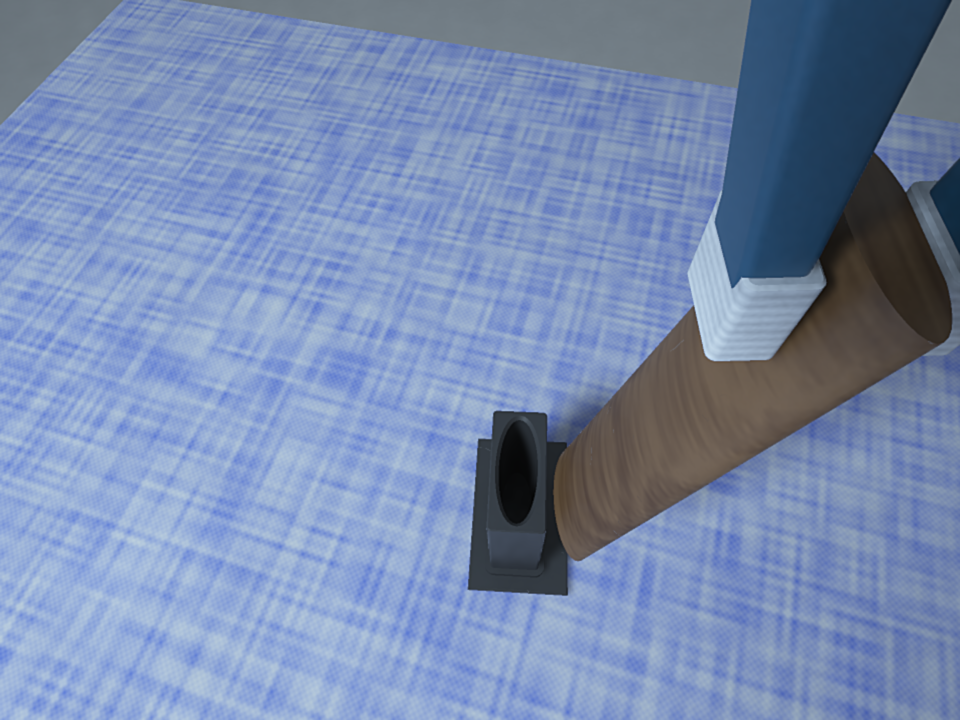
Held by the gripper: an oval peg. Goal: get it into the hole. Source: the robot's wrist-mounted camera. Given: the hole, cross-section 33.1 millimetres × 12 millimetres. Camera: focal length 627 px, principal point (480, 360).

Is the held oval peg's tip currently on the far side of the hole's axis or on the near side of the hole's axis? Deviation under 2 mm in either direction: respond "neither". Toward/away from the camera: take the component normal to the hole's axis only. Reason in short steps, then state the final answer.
Tip at (573, 503), hole at (518, 468)
Gap along the axis ≈ 3.0 mm
Pushed straight in, it lands at (572, 506)
Its miss has a component of 26.9 px to the near side
Scale that way ≈ 3.24 px/mm
Offset = 26.9 / 3.24 = 8.3 mm
Final answer: near side

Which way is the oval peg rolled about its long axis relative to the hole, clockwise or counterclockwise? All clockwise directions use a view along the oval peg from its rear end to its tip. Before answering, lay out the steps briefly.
Across its tip, its midline runs from (569, 451) to (577, 559)
Matched to the hole, that would run from (572, 451) to (574, 559)
So it's rolled about 4° counterclockwise
Final answer: counterclockwise

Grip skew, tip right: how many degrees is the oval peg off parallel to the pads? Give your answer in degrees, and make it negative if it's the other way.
-13

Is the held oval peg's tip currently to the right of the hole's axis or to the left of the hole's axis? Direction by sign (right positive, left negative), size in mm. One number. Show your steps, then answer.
Tip at (573, 503), hole at (518, 468)
Gap along the axis ≈ 3.0 mm
Pushed straight in, it lands at (572, 506)
Its miss has a component of 59.6 px right
Scale that way ≈ 3.39 px/mm
Offset = 59.6 / 3.39 = 17.6 mm
Final answer: 17.6
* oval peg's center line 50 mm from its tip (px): (647, 439)
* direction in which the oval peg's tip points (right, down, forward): [-0.20, 0.48, 0.86]
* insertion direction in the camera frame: [0.04, 0.50, 0.87]
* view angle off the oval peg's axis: 25°
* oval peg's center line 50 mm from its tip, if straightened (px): (594, 435)
